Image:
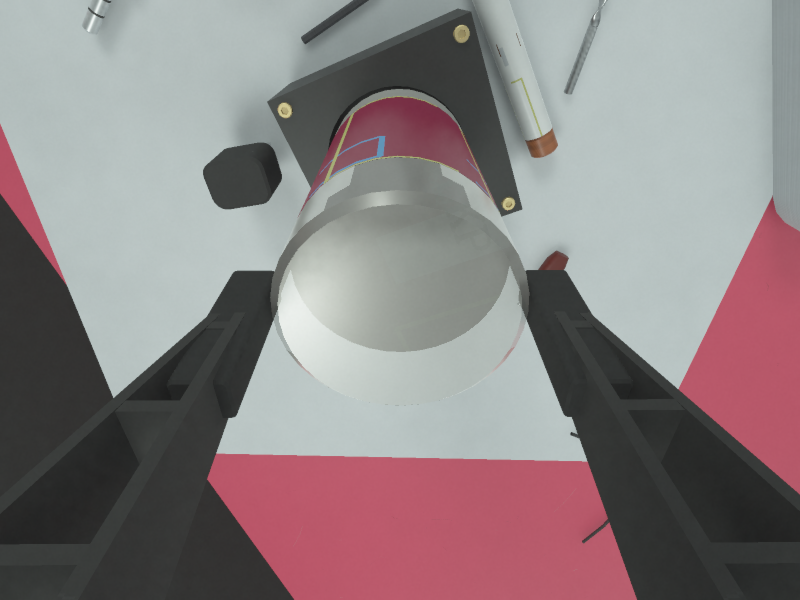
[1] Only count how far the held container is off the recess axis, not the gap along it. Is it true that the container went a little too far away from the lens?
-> No
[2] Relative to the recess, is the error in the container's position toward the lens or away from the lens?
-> Toward the lens
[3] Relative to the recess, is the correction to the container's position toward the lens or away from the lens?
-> Away from the lens
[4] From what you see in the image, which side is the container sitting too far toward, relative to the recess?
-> The right
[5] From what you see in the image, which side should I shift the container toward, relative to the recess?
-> The left
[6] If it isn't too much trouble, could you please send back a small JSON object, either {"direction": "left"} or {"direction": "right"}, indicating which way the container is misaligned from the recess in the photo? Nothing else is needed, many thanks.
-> {"direction": "right"}
